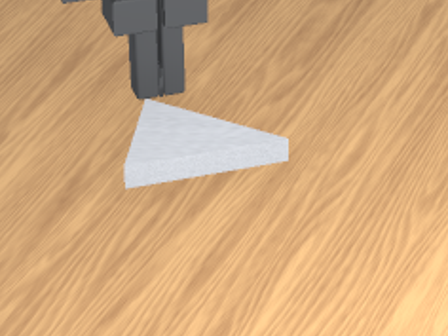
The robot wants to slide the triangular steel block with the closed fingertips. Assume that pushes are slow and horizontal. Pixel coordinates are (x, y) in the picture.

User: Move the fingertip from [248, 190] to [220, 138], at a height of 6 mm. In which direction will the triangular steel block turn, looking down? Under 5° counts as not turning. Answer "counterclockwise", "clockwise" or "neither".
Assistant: counterclockwise
